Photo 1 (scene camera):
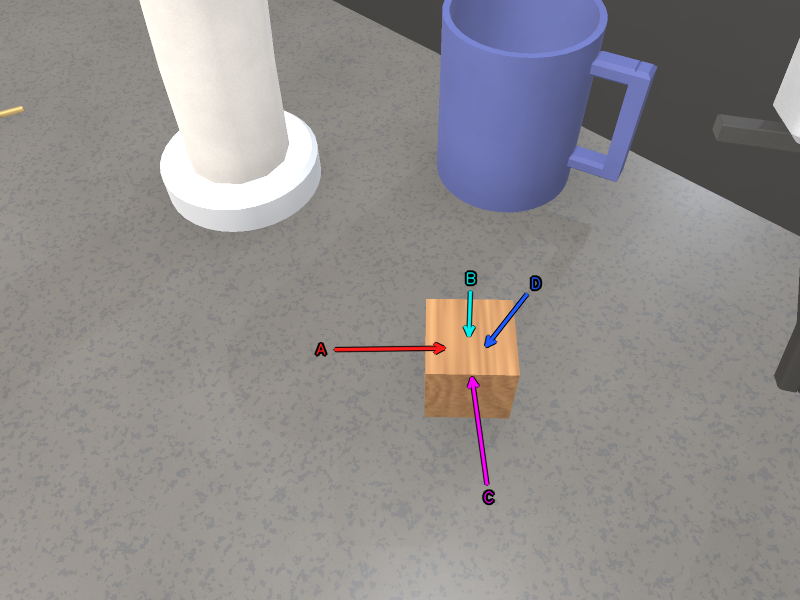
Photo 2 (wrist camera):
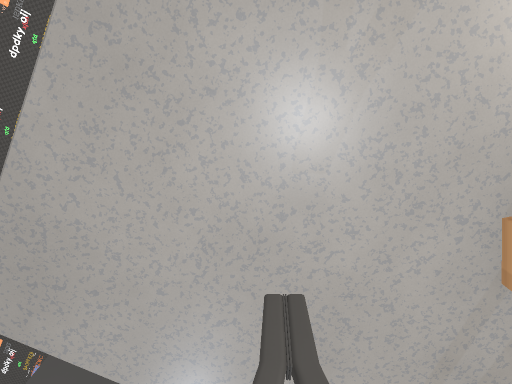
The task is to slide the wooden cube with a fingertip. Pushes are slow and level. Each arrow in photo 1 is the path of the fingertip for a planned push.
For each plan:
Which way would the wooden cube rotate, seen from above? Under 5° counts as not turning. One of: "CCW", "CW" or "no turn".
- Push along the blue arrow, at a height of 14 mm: CW
